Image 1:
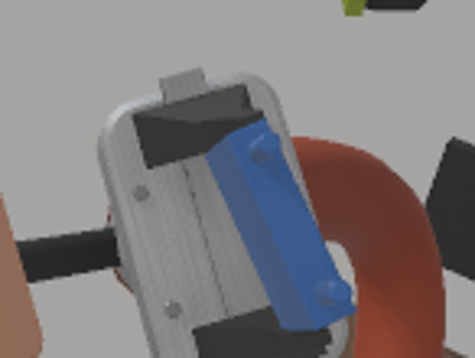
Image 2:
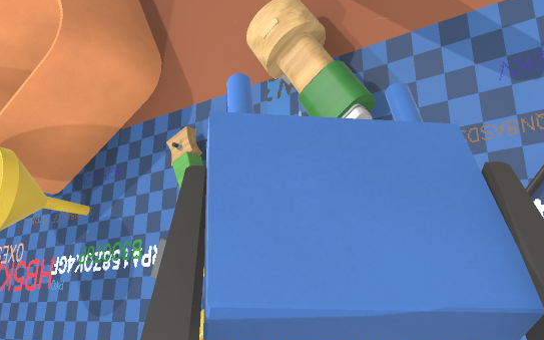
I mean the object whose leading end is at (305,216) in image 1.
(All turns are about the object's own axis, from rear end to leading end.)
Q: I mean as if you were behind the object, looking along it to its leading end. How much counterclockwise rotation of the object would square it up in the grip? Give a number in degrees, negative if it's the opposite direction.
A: 8
